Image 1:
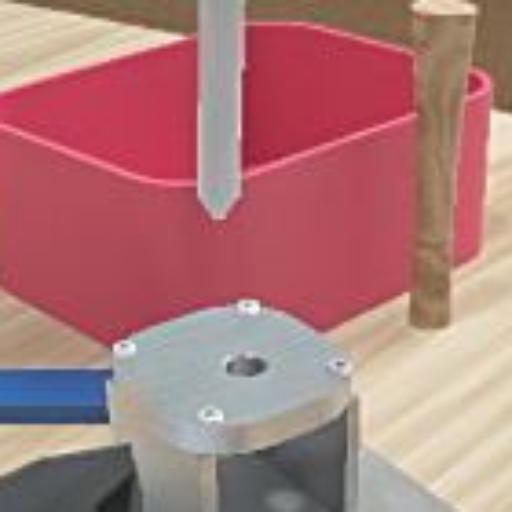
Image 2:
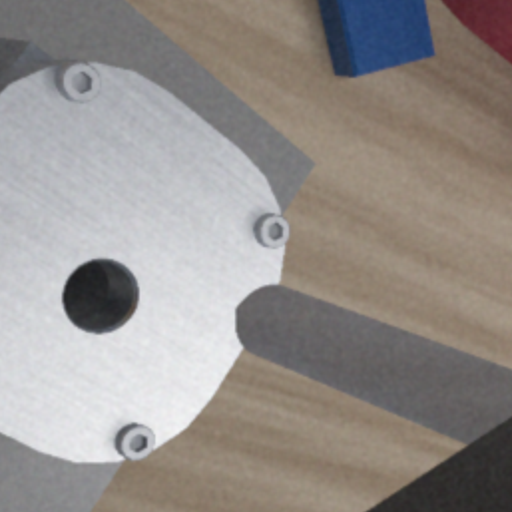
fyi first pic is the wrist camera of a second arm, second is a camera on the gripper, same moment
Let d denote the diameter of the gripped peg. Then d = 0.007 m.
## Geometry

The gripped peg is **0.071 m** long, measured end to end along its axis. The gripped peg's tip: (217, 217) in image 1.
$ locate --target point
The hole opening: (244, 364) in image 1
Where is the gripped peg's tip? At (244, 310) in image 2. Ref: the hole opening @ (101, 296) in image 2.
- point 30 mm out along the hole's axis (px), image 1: (240, 213)
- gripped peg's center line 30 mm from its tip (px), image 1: (220, 49)
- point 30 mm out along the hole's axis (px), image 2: (262, 346)
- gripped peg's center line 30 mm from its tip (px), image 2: (449, 391)
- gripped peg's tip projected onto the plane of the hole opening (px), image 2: (86, 264)
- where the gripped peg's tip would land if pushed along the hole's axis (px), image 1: (223, 366)
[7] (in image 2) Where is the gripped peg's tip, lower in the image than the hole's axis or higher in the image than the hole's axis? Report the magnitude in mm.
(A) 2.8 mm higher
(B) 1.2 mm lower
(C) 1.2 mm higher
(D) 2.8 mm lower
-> A
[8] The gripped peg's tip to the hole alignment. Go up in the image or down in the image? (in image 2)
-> down
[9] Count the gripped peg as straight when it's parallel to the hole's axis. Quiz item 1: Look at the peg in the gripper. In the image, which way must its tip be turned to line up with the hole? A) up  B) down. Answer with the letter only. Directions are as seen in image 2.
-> B
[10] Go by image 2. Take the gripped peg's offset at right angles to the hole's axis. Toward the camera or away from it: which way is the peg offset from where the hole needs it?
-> Toward
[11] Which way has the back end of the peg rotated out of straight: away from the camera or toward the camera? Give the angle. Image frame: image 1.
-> Toward the camera, 2°
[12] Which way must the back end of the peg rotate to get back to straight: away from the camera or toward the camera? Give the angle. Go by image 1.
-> Away from the camera, 2°
